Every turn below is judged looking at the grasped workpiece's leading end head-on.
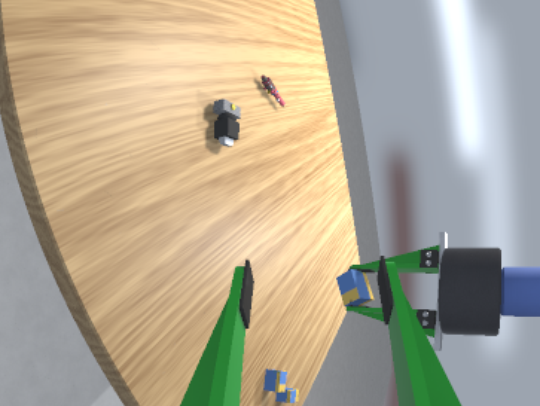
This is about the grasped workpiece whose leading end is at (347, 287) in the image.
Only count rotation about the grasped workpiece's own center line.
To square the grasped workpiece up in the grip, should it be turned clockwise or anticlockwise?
Clockwise
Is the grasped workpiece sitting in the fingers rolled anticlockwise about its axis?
Yes
